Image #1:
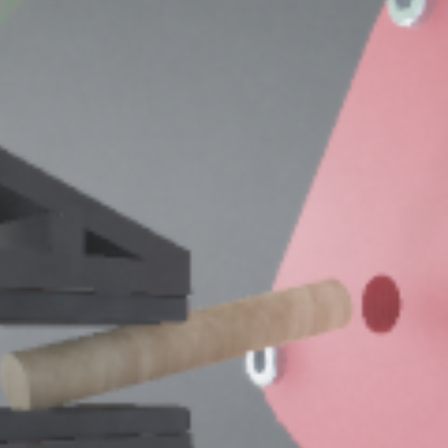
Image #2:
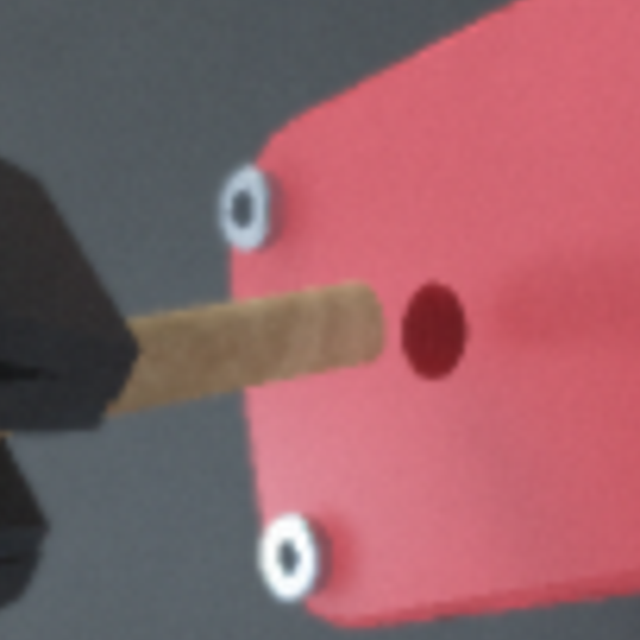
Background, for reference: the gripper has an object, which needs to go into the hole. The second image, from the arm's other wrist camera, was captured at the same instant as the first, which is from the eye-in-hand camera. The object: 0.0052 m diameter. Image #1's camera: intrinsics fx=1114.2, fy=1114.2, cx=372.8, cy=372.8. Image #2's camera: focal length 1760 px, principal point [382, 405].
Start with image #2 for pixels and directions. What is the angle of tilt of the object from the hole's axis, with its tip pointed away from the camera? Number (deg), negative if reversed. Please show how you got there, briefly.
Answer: If it were straight, the object would be seen about 50° from end-on
It's seen about 58° from end-on
Its back end leans 58 - 50 = 8° further from the camera, so its tip points nearer to the camera
Answer: -8
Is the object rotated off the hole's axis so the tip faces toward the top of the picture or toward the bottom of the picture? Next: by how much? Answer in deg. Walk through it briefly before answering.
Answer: Tip at [363, 322]
10 mm back along its center line: [222, 348]
If it were straight, that would be at [232, 319]
The difference has a component of 29.0 px toward the bottom of the picture
At about 17.09 px/mm, that's 29.0 / 17.09 = 1.7 mm
Its back end leans asin(1.7 / 10) = 10° that way, so its tip points toward the top of the picture
Answer: 10° up
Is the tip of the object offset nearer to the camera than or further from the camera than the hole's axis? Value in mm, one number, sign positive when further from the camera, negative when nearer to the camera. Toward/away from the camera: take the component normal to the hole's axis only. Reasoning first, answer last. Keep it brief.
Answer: Image #2: tip at [363, 322], hole at [433, 331]
Image #1: tip at [335, 303], hole at [380, 304]
Let g be the gap along the axis, d the offset away from image #2's camera, and s the offset downward in image #2
s ≈ -0.5 mm
In image #2 it looks 4.4 mm out along the axis: 0.74 g + 0.67 d = 4.4
In image #1 it looks 0.1 mm across the axis (down is positive): 0.7 d + 0.71 s = 0.1
Solving: g = 5.4 mm, d = 0.6 mm
Answer: 0.6
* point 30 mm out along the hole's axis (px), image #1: [118, 295]
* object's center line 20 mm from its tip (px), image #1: [167, 345]
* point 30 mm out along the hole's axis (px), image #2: [15, 325]
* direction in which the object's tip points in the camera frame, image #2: [0.83, -0.18, 0.53]
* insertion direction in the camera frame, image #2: [0.76, -0.01, 0.65]
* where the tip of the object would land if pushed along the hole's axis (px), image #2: [427, 323]
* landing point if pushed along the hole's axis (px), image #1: [375, 304]
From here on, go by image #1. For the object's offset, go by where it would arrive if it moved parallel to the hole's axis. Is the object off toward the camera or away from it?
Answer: away
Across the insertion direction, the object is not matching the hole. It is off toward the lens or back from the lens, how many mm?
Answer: Back from the lens, 0.8 mm.
